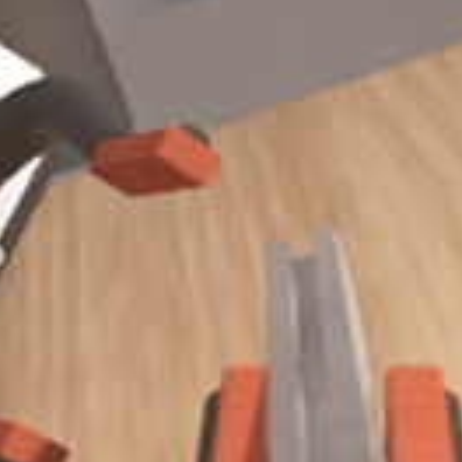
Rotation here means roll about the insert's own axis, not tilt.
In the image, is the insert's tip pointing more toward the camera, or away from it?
away
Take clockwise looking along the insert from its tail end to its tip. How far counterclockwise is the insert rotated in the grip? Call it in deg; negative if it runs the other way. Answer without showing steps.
17
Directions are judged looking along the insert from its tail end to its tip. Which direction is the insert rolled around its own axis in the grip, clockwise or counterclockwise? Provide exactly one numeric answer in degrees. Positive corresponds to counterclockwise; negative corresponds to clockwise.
17
